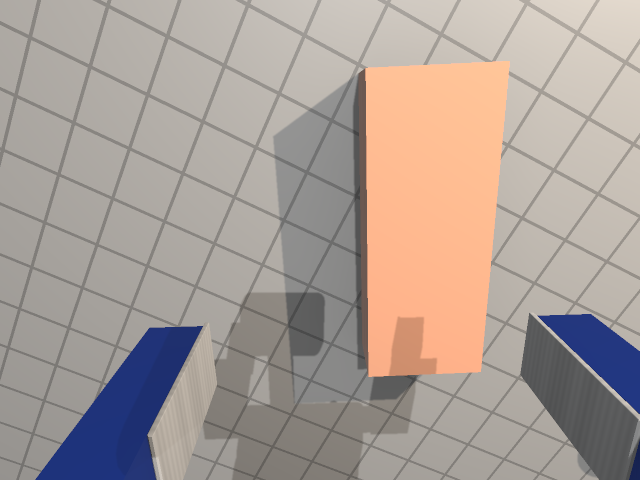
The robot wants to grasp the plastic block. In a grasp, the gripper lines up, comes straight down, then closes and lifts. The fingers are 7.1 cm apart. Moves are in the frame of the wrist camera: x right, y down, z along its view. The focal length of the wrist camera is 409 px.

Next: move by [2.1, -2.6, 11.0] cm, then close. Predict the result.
A finger hits the plastic block on the way in.

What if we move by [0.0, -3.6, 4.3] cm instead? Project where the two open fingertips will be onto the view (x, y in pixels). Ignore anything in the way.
[247, 209] and [459, 202]

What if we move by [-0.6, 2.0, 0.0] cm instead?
[187, 443] and [497, 433]

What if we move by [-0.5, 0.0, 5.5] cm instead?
[239, 311] and [434, 305]

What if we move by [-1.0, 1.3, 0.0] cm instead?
[170, 409] and [480, 399]
